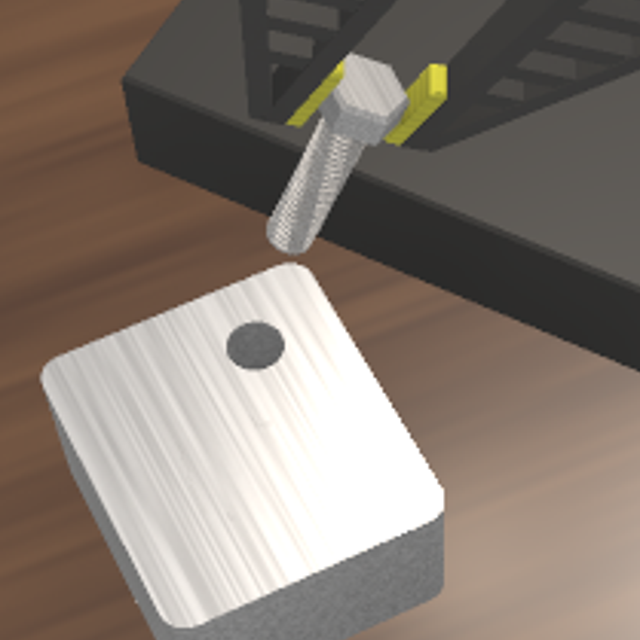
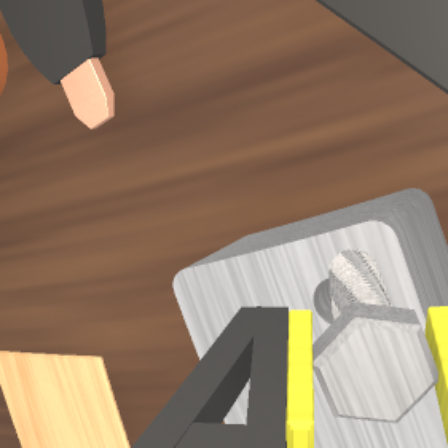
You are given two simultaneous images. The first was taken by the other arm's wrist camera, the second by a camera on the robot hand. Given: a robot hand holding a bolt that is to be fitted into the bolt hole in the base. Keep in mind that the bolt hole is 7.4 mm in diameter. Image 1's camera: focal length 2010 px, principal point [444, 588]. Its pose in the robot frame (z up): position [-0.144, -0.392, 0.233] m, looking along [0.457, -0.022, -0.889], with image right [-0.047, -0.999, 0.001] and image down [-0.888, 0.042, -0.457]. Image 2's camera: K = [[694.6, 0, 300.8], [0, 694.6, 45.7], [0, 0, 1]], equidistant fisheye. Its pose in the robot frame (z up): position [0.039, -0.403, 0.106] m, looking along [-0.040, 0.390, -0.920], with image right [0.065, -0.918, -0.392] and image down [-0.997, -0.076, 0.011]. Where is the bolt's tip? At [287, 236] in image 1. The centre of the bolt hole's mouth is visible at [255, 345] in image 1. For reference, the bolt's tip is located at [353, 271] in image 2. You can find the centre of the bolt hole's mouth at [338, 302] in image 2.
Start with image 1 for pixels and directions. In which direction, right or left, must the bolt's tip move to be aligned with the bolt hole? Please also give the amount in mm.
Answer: left, 5.8 mm

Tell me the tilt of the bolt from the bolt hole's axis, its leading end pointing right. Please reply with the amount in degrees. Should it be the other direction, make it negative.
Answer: -23

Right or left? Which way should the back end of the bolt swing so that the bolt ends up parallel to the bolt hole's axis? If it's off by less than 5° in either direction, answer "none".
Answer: left

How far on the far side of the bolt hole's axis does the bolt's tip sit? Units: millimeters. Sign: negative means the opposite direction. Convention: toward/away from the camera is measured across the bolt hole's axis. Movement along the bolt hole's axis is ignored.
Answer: +8.5

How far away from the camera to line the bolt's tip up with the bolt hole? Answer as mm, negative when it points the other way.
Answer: -8.5
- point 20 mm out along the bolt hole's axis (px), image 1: [241, 250]
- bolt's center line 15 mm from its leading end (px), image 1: [329, 158]
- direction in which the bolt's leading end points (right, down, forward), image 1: [-0.39, 0.48, 0.79]
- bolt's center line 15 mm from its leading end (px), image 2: [364, 318]
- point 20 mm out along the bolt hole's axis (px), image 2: [276, 361]
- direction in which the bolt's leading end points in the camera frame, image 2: [0.00, 0.01, 1.00]
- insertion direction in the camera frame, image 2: [0.39, -0.01, 0.92]
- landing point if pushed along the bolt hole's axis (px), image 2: [378, 247]
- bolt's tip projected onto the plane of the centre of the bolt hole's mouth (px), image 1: [293, 286]

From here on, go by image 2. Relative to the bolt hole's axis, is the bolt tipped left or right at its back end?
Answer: right

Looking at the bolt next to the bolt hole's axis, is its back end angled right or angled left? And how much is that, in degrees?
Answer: right, 23°

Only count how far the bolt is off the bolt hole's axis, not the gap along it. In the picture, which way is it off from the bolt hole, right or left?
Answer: right

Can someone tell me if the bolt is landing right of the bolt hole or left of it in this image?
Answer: It's landing right of it.
